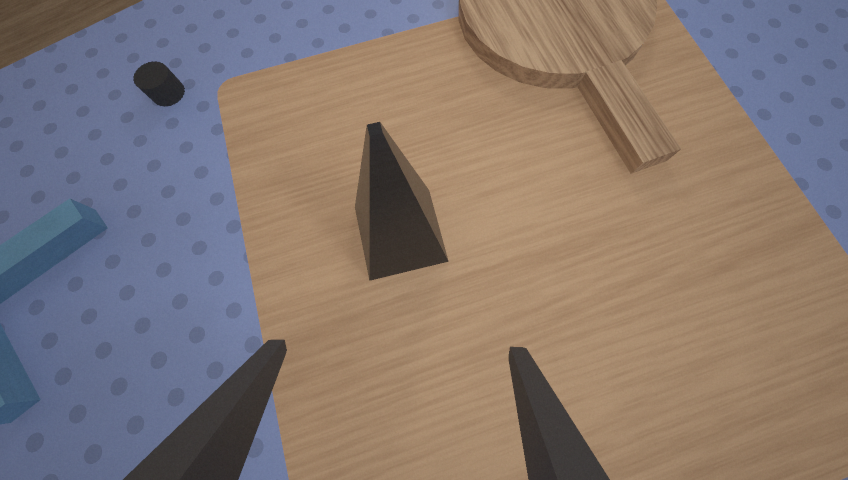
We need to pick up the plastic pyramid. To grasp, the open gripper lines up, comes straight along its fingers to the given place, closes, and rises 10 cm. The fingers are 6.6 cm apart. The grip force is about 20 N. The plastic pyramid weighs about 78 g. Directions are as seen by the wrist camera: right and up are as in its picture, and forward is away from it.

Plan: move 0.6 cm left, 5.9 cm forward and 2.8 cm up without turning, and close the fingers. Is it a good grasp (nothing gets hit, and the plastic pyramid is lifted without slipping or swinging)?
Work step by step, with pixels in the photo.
Open fingertips: (320, 247) and (464, 251)
Their height above the table: 4.7 cm
Way in: clear.
Between the pads: nothing. They close 0.6 cm short of it.
Answer: No

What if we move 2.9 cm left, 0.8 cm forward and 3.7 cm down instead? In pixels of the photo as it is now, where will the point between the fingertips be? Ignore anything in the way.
(307, 457)

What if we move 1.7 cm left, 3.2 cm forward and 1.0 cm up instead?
(359, 297)

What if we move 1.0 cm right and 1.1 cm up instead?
(428, 311)

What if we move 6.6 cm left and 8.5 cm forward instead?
(284, 300)

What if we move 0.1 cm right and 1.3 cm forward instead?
(403, 336)

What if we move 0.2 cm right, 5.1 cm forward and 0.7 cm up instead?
(410, 296)

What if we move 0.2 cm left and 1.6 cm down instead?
(388, 403)
